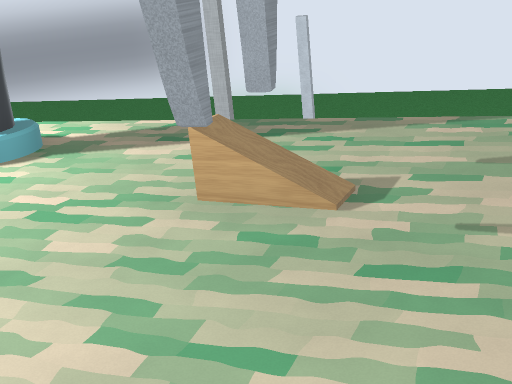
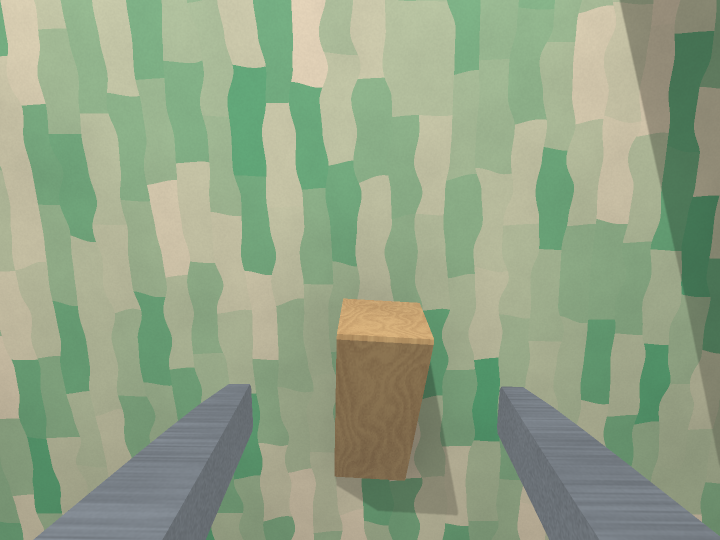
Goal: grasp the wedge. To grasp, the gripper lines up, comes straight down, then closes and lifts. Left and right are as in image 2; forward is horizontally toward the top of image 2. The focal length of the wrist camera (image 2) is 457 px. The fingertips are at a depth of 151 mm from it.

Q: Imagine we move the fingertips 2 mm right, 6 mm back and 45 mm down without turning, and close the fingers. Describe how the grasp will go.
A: It's held firmly, and lifts cleanly.

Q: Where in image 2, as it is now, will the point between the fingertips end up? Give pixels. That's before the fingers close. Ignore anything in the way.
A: [377, 366]

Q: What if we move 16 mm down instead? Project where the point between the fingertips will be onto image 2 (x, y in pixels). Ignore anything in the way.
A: [374, 384]
